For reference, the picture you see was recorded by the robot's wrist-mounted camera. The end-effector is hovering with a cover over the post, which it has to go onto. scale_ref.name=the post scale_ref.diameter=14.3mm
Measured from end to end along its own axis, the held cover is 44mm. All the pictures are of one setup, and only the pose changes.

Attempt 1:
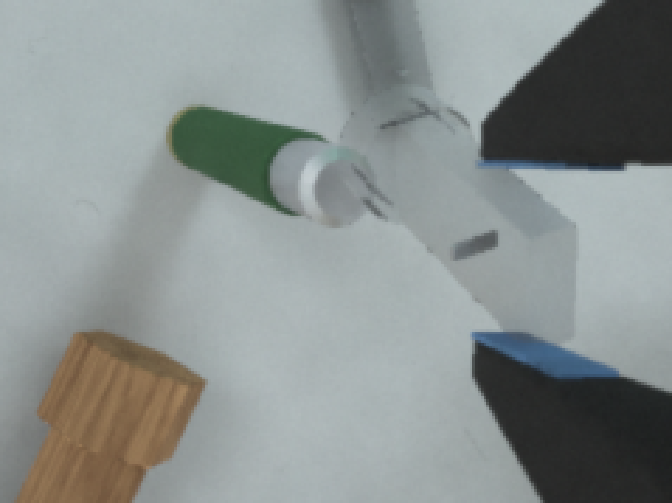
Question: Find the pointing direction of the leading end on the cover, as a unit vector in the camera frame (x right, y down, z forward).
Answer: [-0.46, -0.42, 0.78]

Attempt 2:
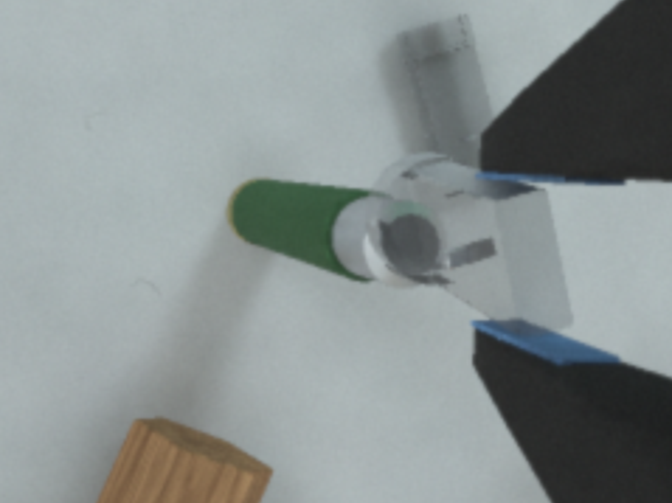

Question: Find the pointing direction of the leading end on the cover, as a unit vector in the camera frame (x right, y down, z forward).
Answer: [-0.31, -0.09, 0.95]

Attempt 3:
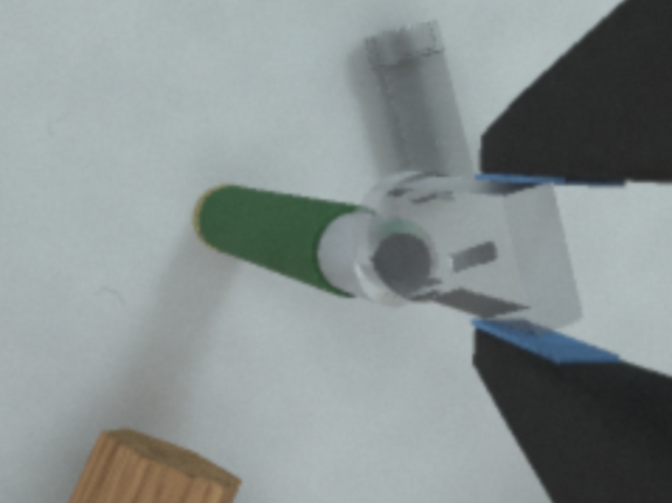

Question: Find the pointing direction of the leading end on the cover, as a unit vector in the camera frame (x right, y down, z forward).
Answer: [-0.39, 0.00, 0.92]

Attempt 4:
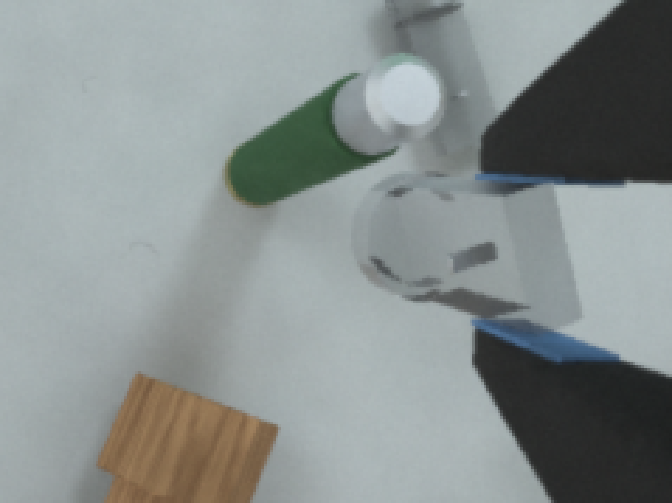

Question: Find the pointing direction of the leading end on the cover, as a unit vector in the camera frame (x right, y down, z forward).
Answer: [-0.39, 0.00, 0.92]

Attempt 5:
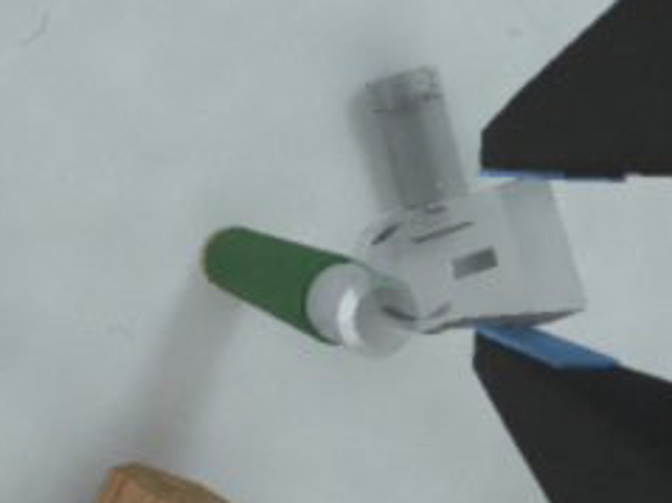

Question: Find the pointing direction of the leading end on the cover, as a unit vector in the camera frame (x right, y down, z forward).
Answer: [-0.39, 0.16, 0.90]

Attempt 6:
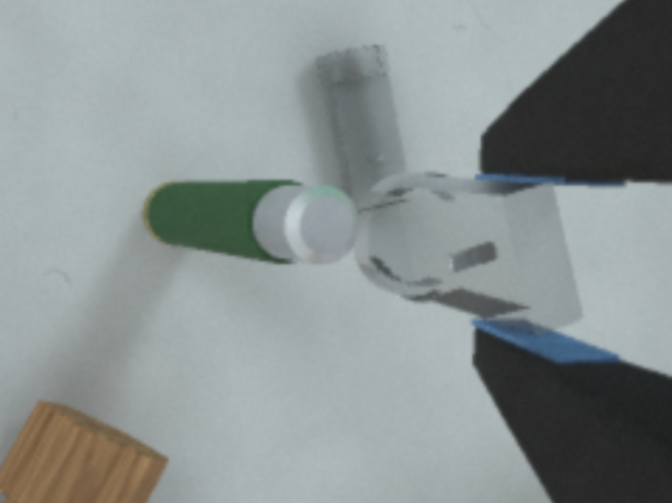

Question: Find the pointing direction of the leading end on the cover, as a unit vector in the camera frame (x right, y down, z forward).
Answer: [-0.39, 0.00, 0.92]

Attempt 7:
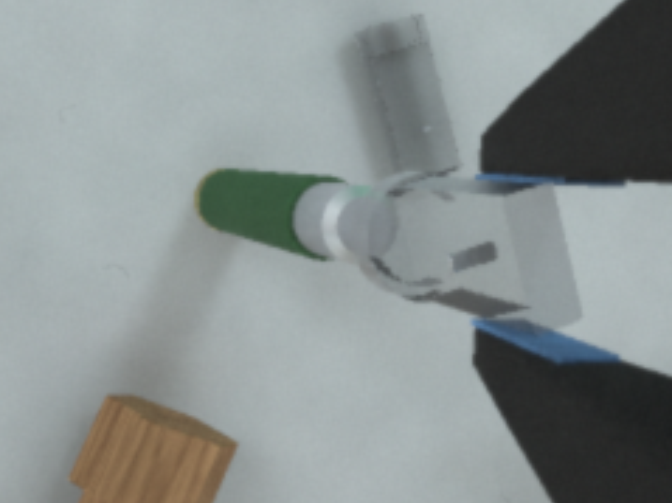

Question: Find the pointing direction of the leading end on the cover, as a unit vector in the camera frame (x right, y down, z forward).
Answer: [-0.39, 0.00, 0.92]

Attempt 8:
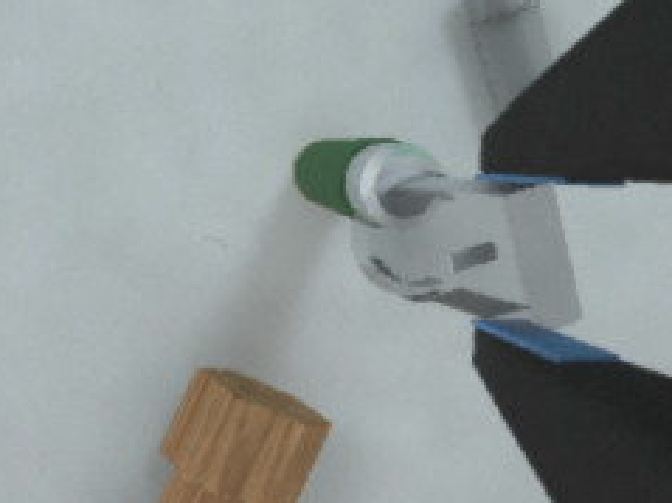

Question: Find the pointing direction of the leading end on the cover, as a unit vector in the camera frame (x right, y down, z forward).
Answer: [-0.39, 0.00, 0.92]
